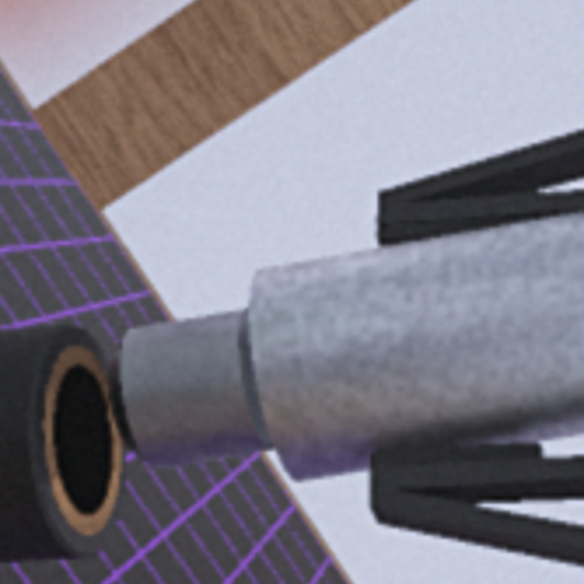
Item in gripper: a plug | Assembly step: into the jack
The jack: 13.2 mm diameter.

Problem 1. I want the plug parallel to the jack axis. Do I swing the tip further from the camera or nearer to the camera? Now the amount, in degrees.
3 deg further
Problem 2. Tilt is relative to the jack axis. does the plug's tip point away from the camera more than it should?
no
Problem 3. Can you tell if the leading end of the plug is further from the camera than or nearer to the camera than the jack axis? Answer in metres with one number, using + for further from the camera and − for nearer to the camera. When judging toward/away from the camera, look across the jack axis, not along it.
0.0028
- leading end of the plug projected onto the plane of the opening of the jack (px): [93, 404]
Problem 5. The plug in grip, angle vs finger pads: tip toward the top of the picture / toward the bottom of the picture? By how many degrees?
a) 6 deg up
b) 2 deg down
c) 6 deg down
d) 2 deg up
c
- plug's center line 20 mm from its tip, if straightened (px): [348, 386]
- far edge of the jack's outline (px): [112, 437]
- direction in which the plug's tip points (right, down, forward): [-0.98, 0.16, 0.07]
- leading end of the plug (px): [126, 402]
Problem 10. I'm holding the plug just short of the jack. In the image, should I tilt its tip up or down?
Up
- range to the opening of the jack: 14.3 cm
